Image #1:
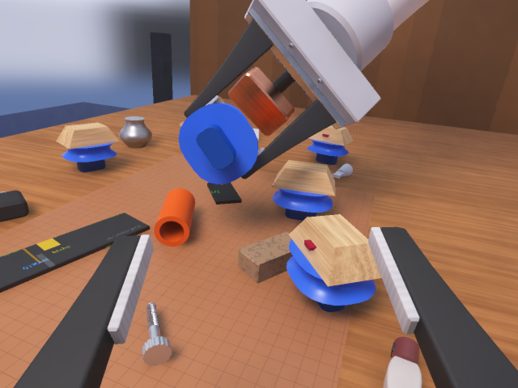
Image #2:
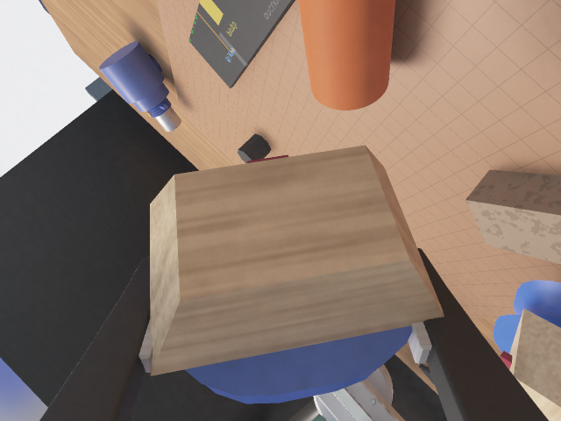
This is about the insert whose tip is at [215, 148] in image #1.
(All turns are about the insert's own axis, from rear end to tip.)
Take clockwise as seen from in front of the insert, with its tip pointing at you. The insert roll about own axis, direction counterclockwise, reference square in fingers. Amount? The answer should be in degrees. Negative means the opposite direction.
-9
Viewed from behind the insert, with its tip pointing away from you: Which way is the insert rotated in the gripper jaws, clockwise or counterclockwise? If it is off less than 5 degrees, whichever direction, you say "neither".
Counterclockwise
